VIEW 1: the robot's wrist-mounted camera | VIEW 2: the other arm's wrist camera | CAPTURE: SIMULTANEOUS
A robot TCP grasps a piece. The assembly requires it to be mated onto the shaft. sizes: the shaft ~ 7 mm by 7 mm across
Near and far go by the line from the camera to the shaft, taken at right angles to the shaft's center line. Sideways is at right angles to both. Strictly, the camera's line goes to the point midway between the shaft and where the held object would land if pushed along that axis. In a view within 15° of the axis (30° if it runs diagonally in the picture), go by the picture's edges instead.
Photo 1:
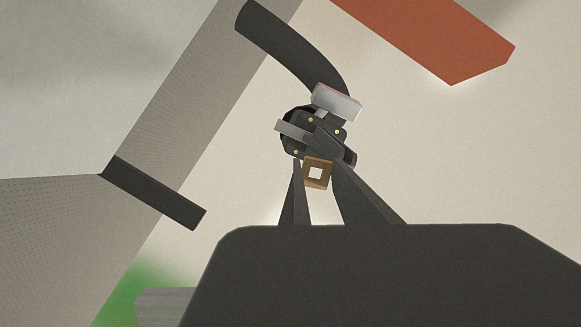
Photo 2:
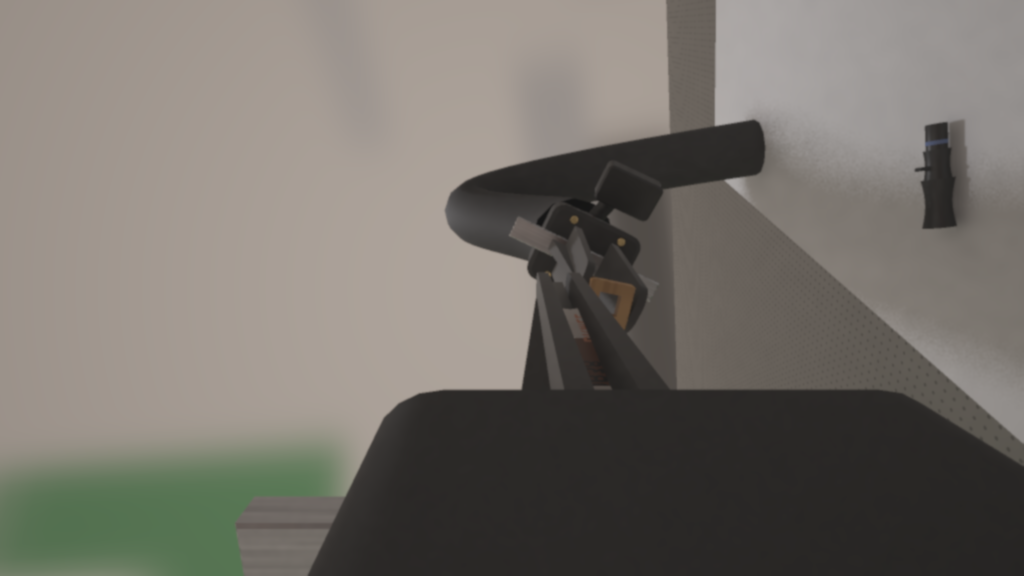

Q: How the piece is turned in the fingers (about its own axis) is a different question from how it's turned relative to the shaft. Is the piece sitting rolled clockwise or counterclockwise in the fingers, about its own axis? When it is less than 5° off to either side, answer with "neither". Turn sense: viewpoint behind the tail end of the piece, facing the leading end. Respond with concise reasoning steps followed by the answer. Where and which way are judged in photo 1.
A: Across its leading end, its midline runs from (301, 168) to (328, 174)
Square in the fingers, that would run from (300, 171) to (329, 171)
So it's rolled about 13° clockwise
Final answer: Clockwise
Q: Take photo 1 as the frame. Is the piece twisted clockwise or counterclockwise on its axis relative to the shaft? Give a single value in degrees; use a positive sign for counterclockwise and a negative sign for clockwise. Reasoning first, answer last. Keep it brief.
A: Across its leading end, its midline runs from (301, 168) to (328, 174)
Matched to the shaft, that would run from (302, 166) to (327, 177)
So it's rolled about 12° counterclockwise
Final answer: +12
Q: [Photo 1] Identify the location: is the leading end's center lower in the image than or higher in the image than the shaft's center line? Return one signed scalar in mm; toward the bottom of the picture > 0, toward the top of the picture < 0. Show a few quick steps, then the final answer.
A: Leading end at (315, 171), shaft at (348, 170)
Gap along the axis ≈ 9.9 mm
Pushed straight on, it lands at (312, 168)
Its miss has a component of 2.6 px toward the top of the picture
Scale that way ≈ 1.39 px/mm
Offset = 2.6 / 1.39 = 1.9 mm
Final answer: -1.9
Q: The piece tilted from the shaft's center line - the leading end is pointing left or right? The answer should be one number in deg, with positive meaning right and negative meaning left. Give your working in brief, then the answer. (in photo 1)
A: Leading end at (315, 171)
10 mm back along its center line: (316, 176)
If it were straight, that would be at (317, 175)
The difference has a component of 0.9 px left
At about 1.58 px/mm, that's 0.9 / 1.58 = 0.6 mm
Its tail end leans asin(0.6 / 10) = 3° that way, so its leading end points right
Final answer: +3
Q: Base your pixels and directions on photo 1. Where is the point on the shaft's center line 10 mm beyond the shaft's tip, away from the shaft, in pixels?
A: (352, 173)
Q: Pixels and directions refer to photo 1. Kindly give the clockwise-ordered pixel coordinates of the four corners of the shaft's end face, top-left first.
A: (346, 163), (354, 167), (350, 176), (341, 172)
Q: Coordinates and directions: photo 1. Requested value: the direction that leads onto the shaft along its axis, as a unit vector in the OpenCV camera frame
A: [-0.08, -0.22, 0.97]
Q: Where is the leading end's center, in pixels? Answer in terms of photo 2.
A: (608, 304)
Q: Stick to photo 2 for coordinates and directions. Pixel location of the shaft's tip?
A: (553, 290)
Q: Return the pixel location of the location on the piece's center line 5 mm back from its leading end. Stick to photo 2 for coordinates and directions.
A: (606, 302)
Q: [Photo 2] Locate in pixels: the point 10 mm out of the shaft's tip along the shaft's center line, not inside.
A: (551, 284)
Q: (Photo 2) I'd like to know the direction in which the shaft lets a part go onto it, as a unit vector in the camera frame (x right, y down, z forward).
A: [0.00, 0.26, -0.96]
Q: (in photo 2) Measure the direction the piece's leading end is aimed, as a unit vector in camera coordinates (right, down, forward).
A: [-0.02, 0.16, -0.99]
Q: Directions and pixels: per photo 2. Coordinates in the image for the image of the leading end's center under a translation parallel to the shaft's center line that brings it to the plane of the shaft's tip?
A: (613, 311)
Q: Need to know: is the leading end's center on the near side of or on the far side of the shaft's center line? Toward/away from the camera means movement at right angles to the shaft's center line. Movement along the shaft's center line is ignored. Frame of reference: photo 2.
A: Far side
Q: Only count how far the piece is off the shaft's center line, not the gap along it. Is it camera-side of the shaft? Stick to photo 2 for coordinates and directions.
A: No.
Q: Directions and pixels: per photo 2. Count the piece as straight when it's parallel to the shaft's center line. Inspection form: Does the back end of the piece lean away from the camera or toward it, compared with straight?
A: The back end leans 6° away from the camera.
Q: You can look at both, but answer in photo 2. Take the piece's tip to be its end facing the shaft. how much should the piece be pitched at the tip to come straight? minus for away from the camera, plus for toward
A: -6°
